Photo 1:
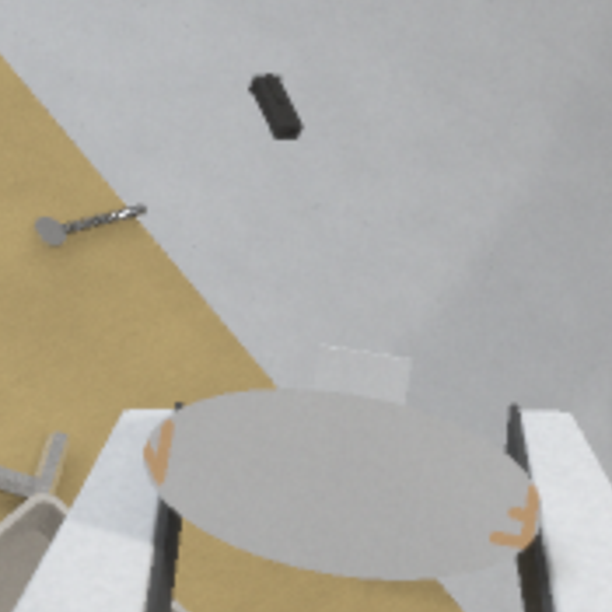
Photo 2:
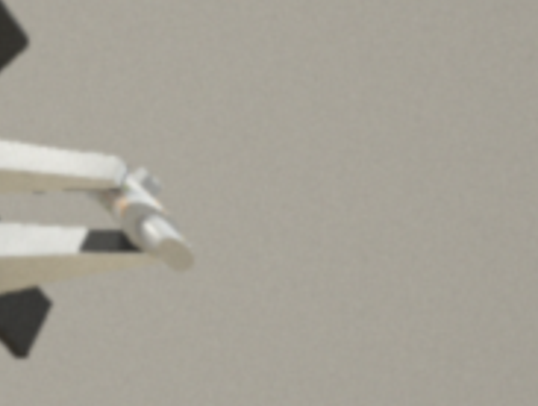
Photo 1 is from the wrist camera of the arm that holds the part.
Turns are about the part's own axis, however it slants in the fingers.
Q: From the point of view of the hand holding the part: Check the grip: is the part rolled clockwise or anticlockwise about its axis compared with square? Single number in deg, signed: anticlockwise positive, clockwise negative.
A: -9.4
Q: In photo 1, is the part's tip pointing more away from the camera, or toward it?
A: Away
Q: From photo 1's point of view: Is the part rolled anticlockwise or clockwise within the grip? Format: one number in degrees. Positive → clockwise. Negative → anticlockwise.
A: +9.4
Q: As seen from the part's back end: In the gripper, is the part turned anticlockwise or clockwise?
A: Clockwise
